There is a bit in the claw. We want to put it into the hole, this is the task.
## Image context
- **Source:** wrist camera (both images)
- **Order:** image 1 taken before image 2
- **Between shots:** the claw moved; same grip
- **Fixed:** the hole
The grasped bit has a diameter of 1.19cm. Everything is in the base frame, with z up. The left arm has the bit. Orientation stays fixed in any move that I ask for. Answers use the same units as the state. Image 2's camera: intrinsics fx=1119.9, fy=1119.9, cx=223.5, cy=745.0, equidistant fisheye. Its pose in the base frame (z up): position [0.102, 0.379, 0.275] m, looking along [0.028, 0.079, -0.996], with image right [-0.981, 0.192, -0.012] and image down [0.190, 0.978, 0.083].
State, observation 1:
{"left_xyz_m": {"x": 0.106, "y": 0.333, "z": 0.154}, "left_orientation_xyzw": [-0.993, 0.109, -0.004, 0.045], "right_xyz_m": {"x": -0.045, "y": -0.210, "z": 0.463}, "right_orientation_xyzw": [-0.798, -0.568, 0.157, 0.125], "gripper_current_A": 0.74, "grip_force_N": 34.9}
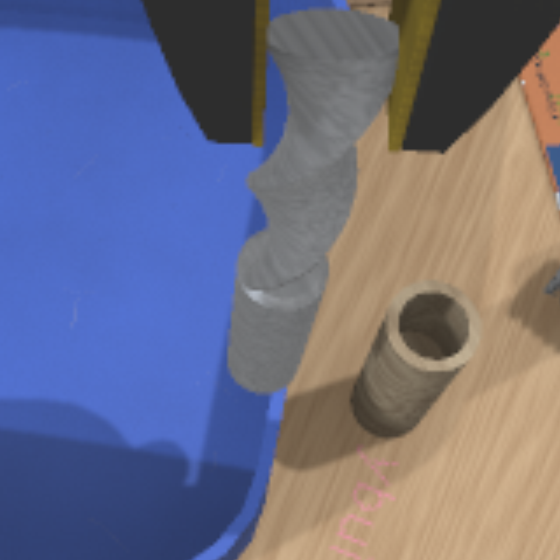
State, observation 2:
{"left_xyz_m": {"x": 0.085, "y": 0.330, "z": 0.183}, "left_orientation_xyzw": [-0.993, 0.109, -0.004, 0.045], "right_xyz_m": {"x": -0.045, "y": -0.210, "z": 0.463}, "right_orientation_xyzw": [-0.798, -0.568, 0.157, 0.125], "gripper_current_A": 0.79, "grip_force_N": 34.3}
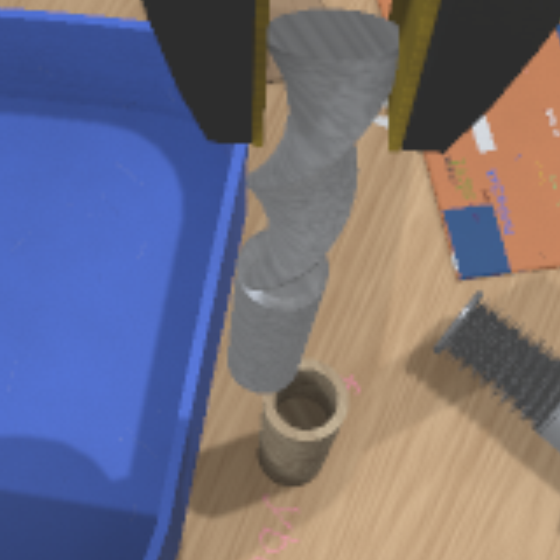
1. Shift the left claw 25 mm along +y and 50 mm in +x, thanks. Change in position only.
{"x": 0.050, "y": 0.025, "z": 0.000}

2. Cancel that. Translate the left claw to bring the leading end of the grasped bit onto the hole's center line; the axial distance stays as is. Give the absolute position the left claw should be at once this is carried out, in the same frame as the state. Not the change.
{"x": 0.076, "y": 0.331, "z": 0.183}

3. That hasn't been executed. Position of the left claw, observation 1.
{"x": 0.106, "y": 0.333, "z": 0.154}
